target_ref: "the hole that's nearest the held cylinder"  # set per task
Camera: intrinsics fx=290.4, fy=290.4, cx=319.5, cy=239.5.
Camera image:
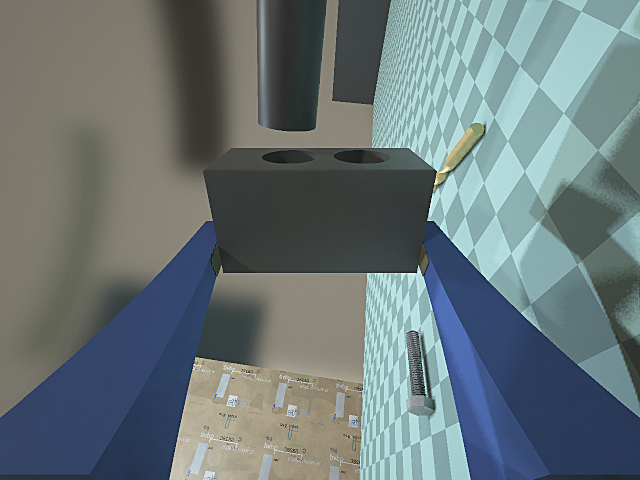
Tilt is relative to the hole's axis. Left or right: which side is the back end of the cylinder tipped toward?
Right
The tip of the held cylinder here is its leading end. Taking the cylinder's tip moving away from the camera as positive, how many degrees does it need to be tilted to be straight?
-4°
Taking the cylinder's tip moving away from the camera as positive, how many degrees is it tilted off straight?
4°
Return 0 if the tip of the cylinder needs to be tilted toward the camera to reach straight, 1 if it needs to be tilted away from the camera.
0
